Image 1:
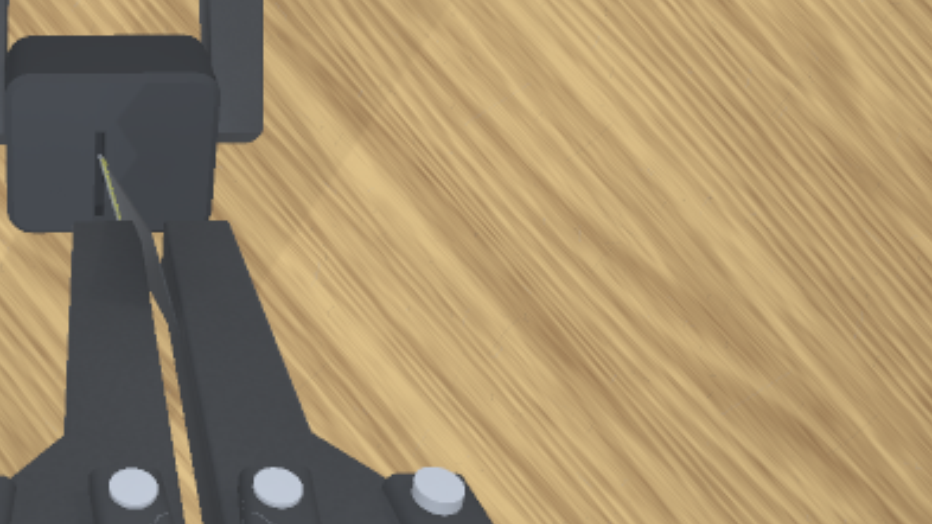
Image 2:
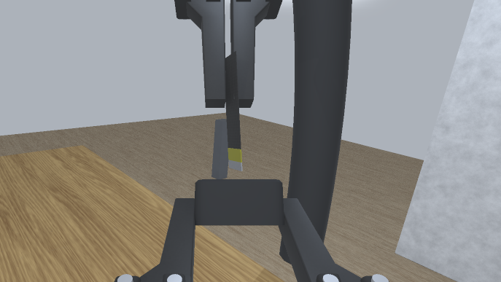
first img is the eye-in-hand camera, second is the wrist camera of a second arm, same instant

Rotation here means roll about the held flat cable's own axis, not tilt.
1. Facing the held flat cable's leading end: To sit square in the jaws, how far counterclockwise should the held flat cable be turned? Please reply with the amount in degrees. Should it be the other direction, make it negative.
16.1
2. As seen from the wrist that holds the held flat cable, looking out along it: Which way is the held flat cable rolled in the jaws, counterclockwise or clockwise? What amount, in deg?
Counterclockwise, 16.1 degrees
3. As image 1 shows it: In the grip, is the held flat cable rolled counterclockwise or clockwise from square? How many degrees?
Counterclockwise, 16.1 degrees
